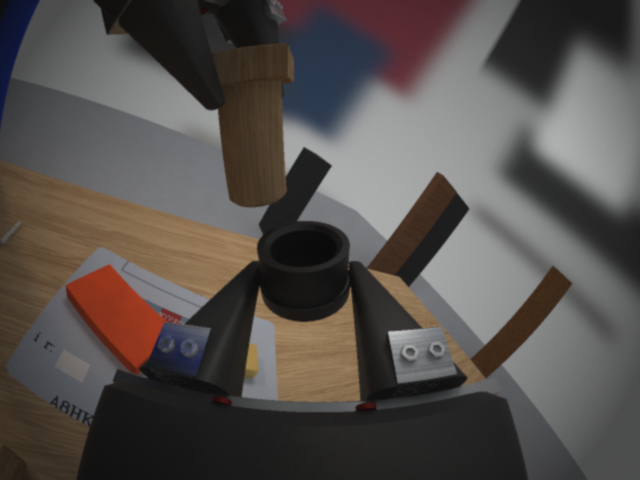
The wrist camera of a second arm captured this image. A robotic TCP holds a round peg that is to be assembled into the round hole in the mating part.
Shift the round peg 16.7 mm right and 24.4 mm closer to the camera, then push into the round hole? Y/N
Yes. It's already straight, so go ahead.
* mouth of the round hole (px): (303, 242)
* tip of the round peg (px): (258, 197)
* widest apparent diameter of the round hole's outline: 68 px
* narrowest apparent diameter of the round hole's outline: 37 px
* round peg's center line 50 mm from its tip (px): (248, 81)
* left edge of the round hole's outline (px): (269, 246)
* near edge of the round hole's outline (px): (308, 263)
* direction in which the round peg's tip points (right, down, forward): [0.00, 0.84, 0.54]
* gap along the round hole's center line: 10.5 mm
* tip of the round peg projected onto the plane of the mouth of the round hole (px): (260, 218)
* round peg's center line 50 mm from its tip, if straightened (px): (248, 81)
